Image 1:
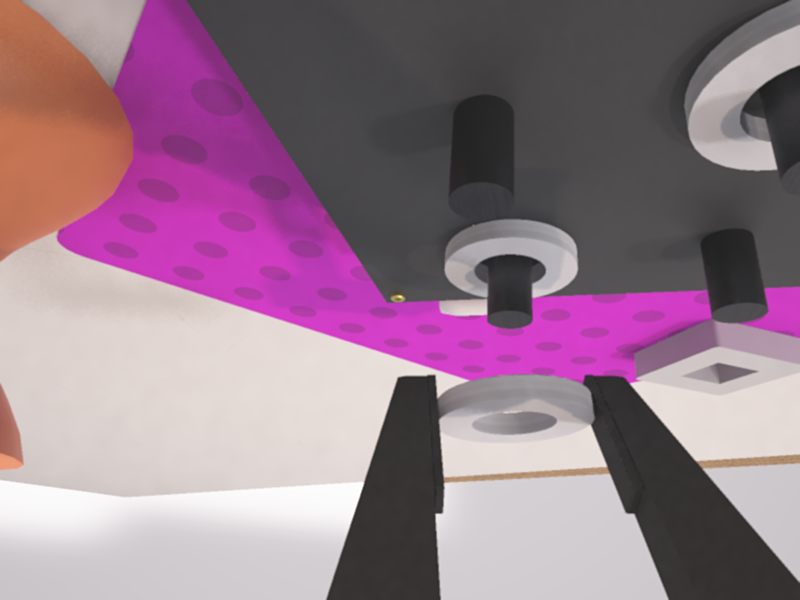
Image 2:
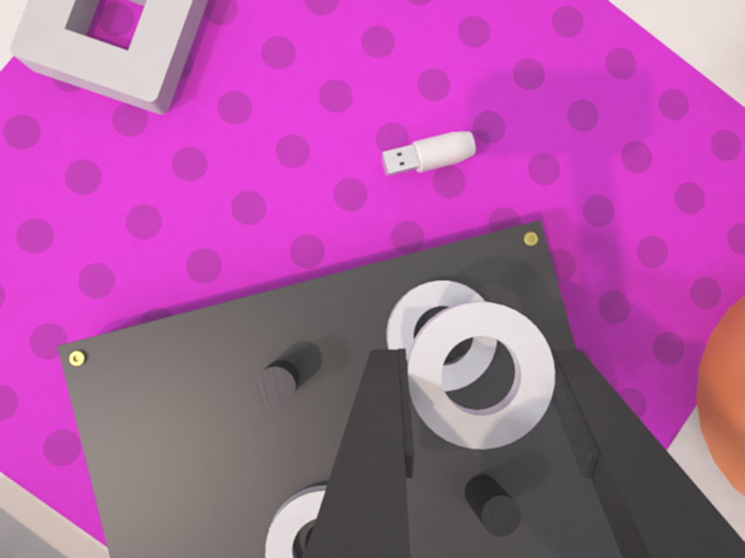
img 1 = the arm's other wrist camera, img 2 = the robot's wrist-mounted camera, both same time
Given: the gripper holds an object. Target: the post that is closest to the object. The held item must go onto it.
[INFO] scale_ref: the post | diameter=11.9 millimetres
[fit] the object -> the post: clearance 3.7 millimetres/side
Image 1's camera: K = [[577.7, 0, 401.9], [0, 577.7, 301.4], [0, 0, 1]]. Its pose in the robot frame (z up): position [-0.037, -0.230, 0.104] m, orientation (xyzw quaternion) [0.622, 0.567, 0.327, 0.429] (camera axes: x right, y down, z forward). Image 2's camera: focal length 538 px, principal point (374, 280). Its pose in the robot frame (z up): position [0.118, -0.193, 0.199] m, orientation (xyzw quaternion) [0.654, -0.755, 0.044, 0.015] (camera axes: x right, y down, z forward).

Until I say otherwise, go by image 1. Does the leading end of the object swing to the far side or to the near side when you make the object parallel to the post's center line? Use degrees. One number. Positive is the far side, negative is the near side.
-2
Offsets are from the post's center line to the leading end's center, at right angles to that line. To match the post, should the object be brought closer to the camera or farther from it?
Farther
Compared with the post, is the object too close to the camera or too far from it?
Too close
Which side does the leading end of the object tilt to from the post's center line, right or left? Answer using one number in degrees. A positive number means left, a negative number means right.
5
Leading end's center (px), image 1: (511, 400)
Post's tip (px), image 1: (509, 320)
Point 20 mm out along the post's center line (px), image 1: (509, 394)
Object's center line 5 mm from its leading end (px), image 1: (513, 421)
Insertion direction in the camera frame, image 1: [0.08, -0.91, 0.42]
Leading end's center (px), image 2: (476, 371)
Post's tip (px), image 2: (453, 338)
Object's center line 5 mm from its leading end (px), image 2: (480, 375)
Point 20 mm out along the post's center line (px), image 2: (470, 342)
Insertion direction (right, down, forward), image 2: [-0.08, 0.05, 1.00]
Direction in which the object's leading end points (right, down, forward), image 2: [0.00, -0.01, 1.00]
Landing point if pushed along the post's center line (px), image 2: (455, 362)
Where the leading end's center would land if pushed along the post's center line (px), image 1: (512, 309)
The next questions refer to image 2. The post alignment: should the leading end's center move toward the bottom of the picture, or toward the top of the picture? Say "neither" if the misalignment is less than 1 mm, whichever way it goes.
Up
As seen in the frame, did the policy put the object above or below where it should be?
Below
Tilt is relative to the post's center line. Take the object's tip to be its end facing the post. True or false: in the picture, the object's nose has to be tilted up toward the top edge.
False
